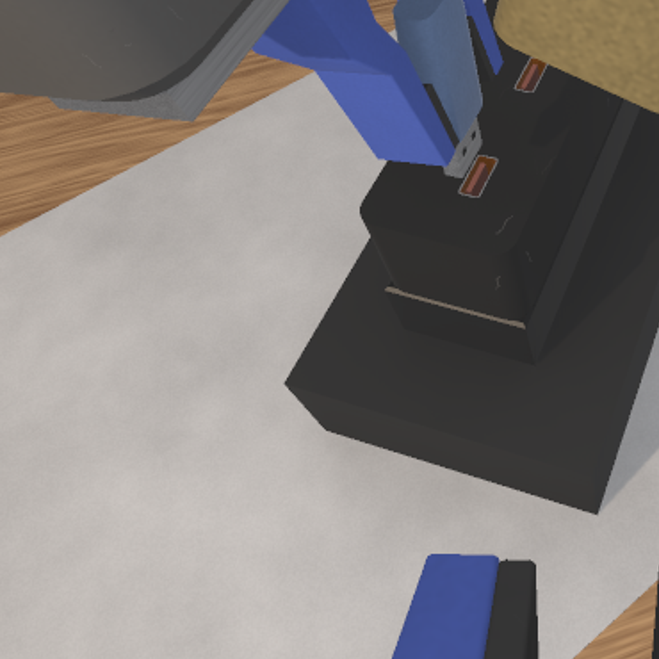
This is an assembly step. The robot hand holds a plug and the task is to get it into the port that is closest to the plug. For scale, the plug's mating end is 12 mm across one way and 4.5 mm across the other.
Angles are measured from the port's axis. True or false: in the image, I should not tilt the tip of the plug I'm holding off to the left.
True

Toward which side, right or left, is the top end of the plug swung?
right

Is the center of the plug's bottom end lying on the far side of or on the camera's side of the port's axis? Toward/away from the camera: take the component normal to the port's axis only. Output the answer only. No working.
Camera's side

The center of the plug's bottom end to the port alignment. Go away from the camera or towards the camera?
Away

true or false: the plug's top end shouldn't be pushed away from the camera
true

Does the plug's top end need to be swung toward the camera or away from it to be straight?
The top end needs to be swung toward the camera.

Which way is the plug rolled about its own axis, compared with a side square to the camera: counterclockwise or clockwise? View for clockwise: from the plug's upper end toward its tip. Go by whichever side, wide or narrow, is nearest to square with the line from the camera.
Clockwise

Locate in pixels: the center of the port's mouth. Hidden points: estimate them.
[478, 176]

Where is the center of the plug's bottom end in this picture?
[464, 159]

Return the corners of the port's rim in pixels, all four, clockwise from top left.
[479, 155], [497, 159], [478, 197], [459, 192]

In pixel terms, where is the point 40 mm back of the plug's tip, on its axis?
[429, 11]

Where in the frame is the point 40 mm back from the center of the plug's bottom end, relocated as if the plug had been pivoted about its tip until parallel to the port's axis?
[425, 20]

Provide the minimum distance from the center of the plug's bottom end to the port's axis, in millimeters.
4.2 mm
